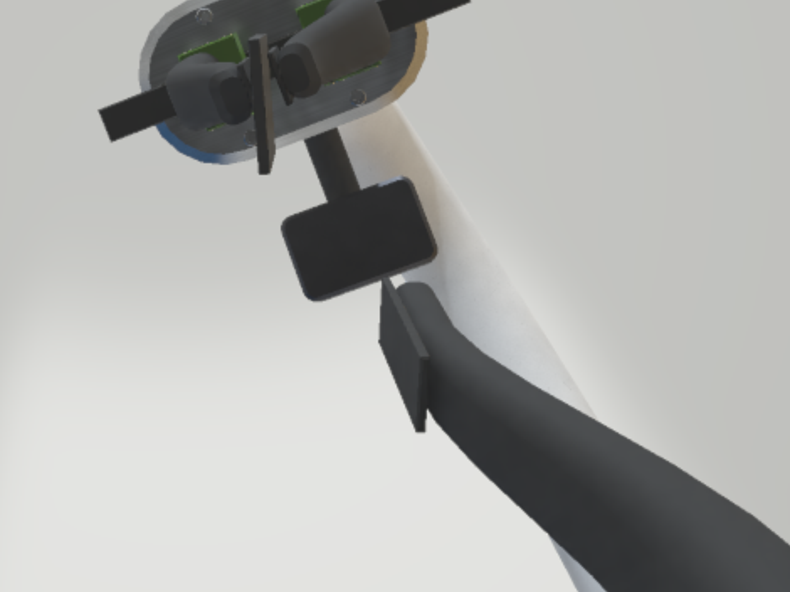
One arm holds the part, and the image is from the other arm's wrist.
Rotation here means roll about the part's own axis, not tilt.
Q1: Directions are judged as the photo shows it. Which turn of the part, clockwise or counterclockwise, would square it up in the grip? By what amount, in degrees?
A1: counterclockwise, 17°
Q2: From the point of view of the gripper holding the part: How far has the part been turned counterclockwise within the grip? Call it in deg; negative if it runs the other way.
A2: 17
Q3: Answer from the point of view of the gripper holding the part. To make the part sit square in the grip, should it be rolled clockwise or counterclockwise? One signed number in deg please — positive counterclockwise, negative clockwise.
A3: -17
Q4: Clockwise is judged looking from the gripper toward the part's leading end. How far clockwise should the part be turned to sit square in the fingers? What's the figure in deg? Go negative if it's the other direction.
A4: 17
